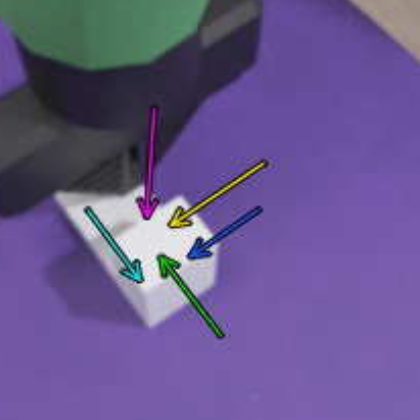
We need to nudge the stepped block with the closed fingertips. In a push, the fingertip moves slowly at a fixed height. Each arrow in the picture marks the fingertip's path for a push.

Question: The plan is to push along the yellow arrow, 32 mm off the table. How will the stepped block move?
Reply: It slides along with almost no turn.
